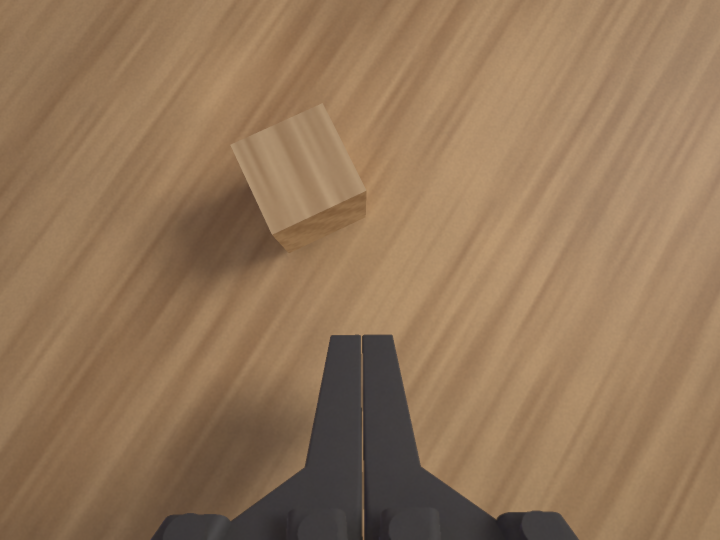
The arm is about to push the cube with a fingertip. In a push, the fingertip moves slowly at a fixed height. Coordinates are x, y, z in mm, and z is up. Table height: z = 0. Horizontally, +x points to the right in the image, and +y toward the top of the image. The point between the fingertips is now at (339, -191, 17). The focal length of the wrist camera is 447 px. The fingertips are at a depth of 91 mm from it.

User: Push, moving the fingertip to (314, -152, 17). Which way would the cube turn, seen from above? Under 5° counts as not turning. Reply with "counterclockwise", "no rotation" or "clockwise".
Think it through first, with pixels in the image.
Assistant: The push goes from (361, 369) to (246, 185).
In the image, it goes mostly up.
The center of mass is at (304, 184). Projected to the push's height, it's at (300, 174).
The push's line passes left of the center of mass.
Pushing up, left of the center of mass, turns it clockwise.
Answer: clockwise
